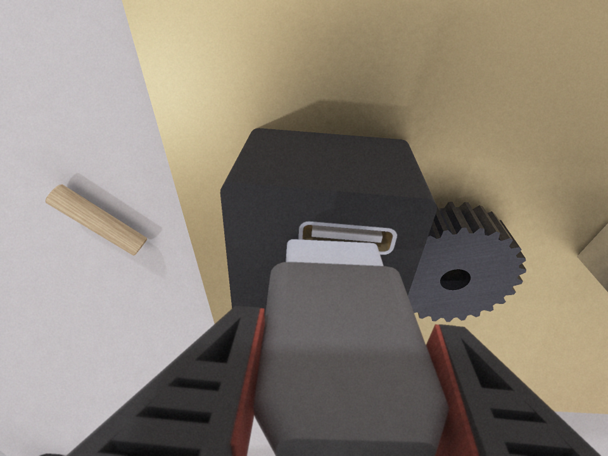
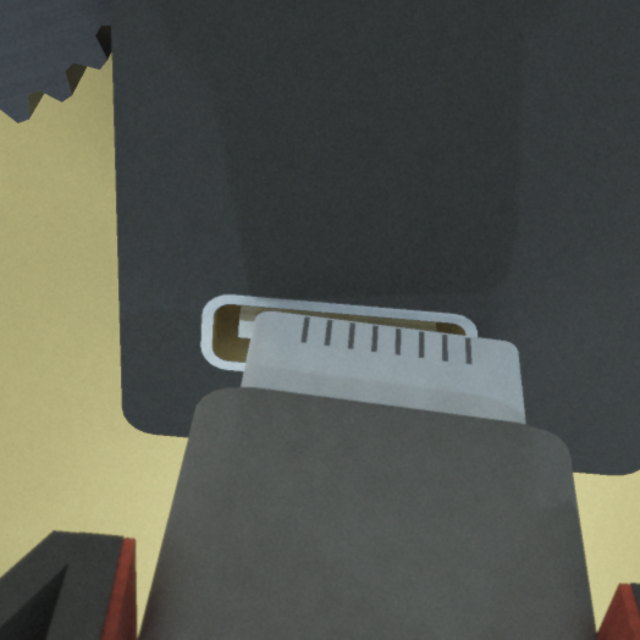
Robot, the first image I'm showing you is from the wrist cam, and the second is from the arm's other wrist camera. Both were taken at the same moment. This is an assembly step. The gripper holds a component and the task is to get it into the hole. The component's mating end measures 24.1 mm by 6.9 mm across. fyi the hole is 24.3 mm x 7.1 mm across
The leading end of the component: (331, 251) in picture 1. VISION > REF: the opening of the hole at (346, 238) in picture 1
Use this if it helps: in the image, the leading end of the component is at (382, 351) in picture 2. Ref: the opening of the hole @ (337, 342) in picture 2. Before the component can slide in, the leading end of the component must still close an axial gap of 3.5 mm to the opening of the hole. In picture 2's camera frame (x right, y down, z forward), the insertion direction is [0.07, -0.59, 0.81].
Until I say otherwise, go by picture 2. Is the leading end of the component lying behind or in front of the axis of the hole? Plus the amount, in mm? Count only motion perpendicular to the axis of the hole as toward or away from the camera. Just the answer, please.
1.5 mm in front

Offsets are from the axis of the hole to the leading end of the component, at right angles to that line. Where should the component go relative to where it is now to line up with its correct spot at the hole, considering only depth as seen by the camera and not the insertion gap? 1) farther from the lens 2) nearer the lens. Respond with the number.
1

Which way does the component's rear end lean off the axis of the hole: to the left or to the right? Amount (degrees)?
4 deg left

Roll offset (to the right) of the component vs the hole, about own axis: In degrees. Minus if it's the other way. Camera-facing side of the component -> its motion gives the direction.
0

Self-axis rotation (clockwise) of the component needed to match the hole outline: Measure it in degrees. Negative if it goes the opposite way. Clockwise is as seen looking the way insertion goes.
0

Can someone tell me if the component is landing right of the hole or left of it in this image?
It's landing right of it.

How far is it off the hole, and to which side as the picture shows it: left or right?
4.2 mm to the right

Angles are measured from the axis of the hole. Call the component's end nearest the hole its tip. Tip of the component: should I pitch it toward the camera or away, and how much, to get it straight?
Away, 4°
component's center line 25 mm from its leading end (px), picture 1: (340, 322)
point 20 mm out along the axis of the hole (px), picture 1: (349, 292)
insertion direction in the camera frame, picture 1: [0.07, -0.59, 0.81]
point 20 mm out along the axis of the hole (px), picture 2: (338, 494)
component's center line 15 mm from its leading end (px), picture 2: (375, 475)
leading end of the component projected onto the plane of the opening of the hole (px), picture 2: (380, 329)
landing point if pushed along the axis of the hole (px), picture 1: (331, 243)

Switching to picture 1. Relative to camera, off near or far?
Far

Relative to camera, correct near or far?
Near
